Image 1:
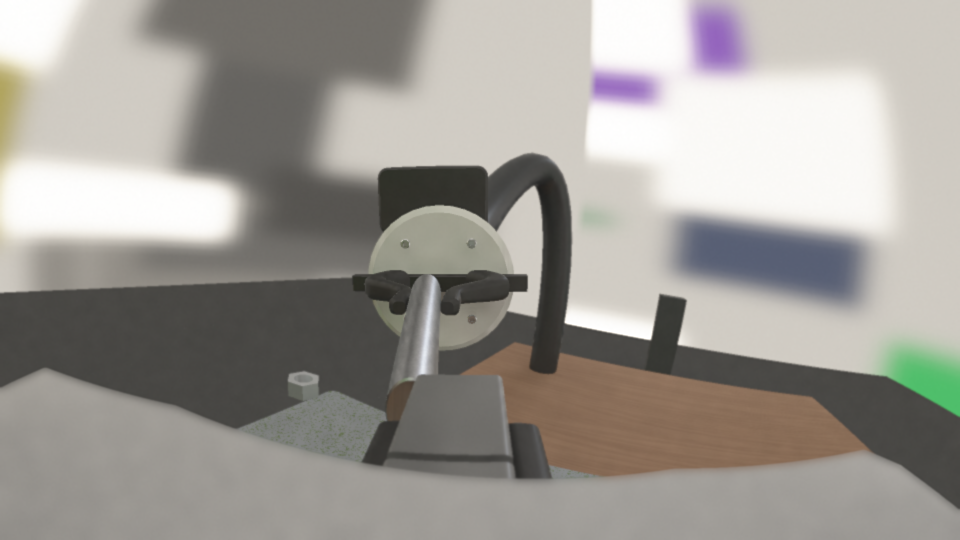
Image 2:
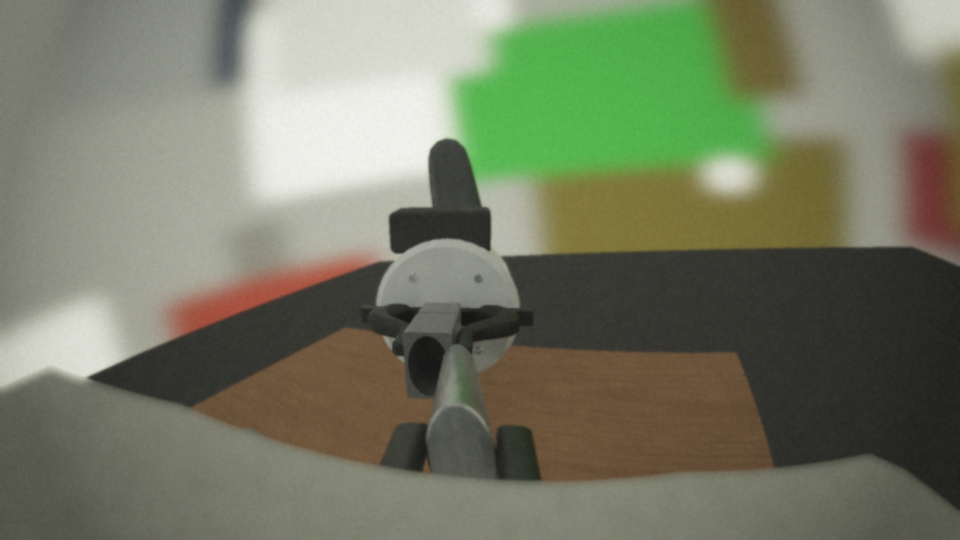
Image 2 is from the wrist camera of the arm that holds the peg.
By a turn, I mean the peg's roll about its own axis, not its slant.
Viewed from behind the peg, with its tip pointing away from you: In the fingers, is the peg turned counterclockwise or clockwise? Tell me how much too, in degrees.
Counterclockwise, 9.0°
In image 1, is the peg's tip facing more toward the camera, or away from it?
Toward
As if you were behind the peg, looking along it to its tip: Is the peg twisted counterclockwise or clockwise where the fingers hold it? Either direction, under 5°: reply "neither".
Counterclockwise
